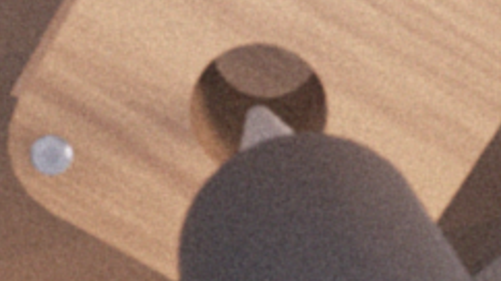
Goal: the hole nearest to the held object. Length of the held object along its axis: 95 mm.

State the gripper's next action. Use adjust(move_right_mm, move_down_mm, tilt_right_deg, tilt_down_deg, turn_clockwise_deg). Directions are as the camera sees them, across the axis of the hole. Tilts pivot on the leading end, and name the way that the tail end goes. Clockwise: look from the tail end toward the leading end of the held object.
adjust(0.0, -0.6, -7, -2, 0)
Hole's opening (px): [258, 111]
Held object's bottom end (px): [258, 117]
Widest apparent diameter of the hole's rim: 140 px
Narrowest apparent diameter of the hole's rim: 134 px
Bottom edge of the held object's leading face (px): [259, 129]
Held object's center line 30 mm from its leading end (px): [295, 226]
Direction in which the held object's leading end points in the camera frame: [-0.12, -0.25, 0.96]
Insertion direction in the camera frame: [0.00, -0.22, 0.98]
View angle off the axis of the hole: 15°
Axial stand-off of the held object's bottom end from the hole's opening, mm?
Unclear when looking along the axis: about 0 to 3 mm. A look from the side would settle it.
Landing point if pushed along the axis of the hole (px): [259, 117]
